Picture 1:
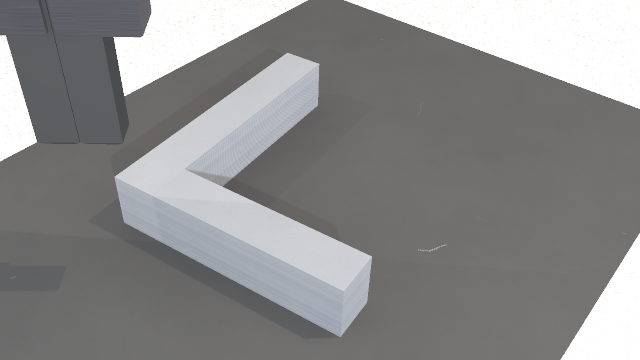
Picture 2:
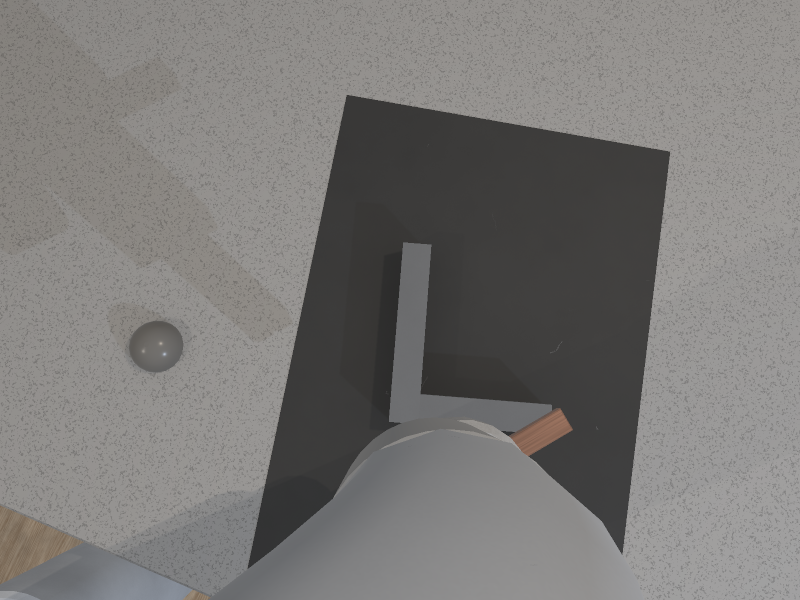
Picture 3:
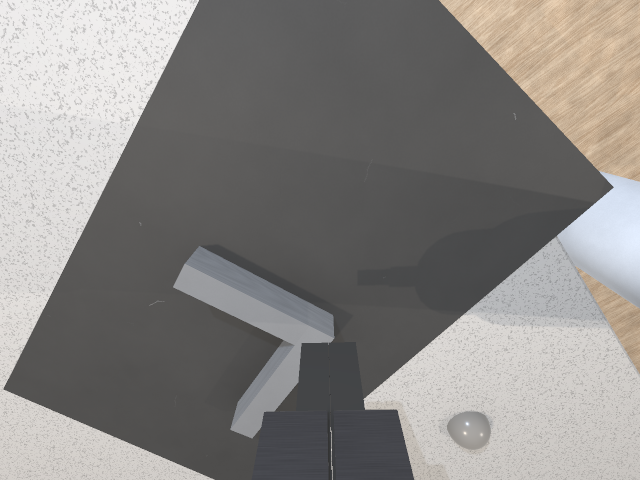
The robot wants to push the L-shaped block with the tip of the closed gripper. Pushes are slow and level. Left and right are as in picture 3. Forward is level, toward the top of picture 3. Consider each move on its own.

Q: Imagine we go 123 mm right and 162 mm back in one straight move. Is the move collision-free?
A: Yes.

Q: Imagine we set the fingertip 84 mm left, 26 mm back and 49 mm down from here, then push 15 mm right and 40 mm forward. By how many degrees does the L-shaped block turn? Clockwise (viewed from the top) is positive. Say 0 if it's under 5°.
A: 18

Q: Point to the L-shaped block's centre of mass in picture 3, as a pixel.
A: (267, 343)

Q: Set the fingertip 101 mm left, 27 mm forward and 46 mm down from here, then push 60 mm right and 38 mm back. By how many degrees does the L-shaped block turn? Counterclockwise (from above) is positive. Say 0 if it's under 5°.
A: -20

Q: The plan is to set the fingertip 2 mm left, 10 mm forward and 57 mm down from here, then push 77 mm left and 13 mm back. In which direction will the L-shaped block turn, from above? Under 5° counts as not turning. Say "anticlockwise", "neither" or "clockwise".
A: anticlockwise

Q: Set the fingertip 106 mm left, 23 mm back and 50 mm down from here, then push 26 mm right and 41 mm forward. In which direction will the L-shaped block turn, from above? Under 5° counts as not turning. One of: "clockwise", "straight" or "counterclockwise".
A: clockwise

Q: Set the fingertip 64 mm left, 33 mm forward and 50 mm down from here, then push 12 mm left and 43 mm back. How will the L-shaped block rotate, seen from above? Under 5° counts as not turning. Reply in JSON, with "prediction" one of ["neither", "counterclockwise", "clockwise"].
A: {"prediction": "counterclockwise"}

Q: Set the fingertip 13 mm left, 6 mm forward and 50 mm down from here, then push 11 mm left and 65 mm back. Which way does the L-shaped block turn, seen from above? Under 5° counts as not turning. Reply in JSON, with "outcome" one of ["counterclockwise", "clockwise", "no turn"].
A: {"outcome": "clockwise"}

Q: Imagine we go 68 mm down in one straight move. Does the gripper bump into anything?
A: Yes

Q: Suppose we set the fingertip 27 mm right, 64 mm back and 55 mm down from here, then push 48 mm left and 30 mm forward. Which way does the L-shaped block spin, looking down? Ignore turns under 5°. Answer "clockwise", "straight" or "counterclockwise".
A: counterclockwise

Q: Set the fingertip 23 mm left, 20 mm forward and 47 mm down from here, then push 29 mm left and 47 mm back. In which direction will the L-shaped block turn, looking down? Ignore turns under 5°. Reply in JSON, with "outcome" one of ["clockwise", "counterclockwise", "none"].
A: {"outcome": "counterclockwise"}

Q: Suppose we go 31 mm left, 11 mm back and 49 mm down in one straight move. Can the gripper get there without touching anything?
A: No
